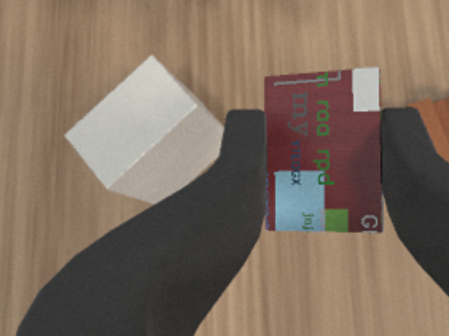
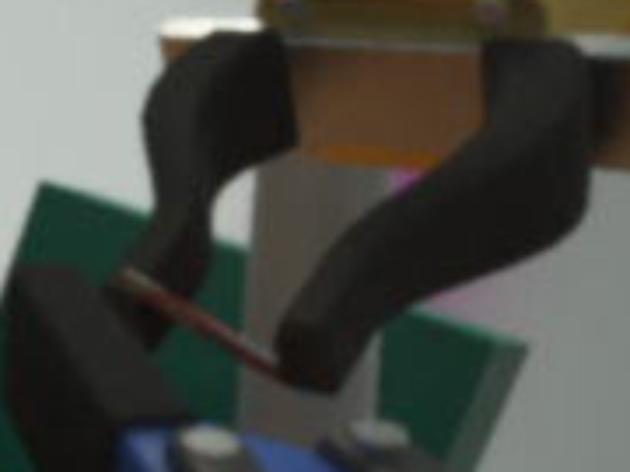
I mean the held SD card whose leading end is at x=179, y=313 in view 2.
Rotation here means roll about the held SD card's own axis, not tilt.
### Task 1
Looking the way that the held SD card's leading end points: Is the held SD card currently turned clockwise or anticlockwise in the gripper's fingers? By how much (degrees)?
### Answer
20° anticlockwise

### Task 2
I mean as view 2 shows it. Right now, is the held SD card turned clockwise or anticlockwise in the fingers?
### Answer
clockwise
